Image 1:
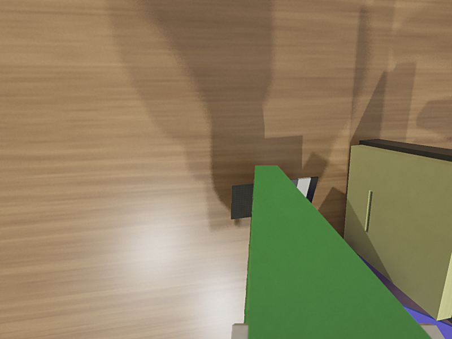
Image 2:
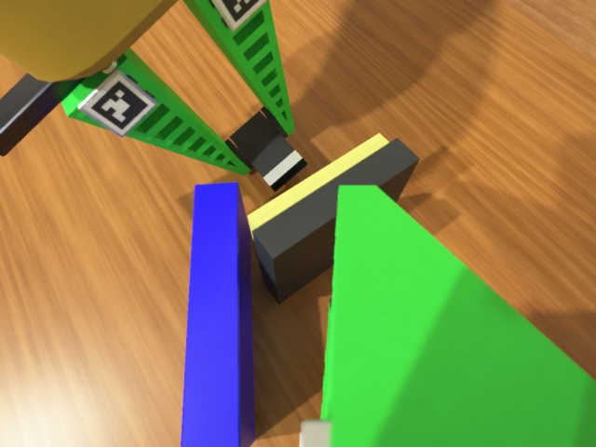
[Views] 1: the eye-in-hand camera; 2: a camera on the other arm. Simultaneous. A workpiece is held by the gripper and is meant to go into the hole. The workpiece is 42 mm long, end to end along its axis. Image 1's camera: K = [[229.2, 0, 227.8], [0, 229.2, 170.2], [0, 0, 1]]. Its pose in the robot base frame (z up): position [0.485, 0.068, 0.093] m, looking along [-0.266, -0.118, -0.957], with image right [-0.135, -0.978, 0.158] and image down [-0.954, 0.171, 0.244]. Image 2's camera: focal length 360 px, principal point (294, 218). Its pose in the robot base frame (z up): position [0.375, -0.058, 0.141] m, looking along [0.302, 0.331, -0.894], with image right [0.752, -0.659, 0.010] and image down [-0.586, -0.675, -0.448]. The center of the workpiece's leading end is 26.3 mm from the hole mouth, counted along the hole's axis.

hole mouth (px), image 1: (368, 212)
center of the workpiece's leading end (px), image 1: (313, 194)
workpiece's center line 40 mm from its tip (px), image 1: (234, 203)
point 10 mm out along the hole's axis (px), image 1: (350, 214)
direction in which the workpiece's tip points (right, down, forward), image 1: [0.99, -0.09, 0.14]
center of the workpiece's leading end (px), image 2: (291, 178)
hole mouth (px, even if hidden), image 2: (308, 222)
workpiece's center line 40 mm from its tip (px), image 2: (246, 126)
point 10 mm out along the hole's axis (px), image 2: (294, 206)
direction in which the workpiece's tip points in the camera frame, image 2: [0.60, 0.72, -0.35]
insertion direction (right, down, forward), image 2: [0.60, 0.72, -0.35]
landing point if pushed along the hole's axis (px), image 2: (325, 217)
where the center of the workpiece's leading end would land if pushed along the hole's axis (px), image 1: (361, 188)
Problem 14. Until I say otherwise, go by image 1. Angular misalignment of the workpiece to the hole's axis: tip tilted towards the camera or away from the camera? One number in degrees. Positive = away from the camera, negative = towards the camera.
0.0
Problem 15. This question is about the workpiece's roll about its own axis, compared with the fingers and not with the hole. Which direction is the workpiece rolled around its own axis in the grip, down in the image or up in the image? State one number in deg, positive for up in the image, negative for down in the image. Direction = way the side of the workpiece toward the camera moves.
1.5
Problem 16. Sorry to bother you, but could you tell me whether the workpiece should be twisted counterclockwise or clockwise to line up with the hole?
Counterclockwise
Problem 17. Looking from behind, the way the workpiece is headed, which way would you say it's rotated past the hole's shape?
Clockwise.
